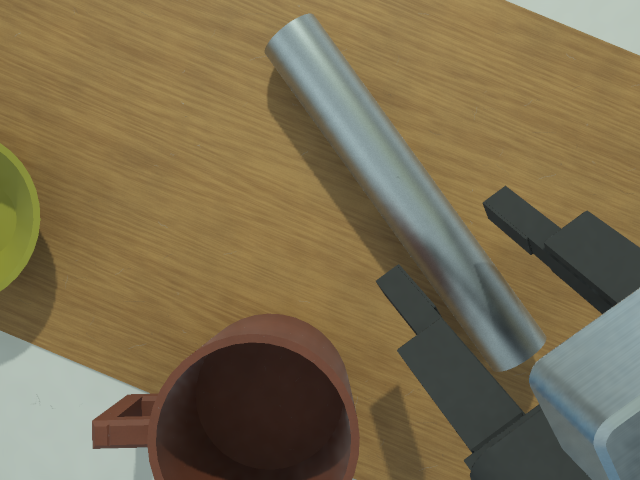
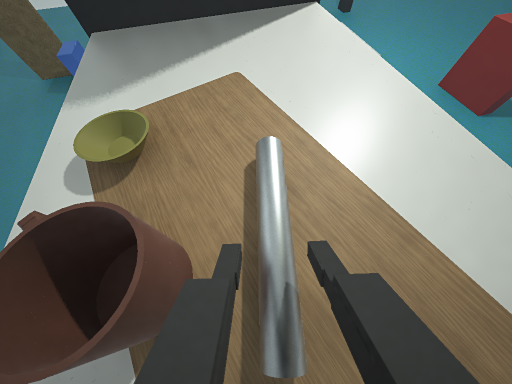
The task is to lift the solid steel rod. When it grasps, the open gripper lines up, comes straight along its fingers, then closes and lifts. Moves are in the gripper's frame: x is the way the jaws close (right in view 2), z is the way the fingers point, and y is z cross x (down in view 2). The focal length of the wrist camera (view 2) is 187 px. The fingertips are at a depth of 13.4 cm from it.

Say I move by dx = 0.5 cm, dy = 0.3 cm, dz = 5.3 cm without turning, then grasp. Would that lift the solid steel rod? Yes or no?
Yes

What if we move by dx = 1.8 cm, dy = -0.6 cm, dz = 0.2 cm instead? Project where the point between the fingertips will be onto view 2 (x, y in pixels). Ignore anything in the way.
[299, 240]

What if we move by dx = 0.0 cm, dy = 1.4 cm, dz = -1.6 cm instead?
[277, 281]
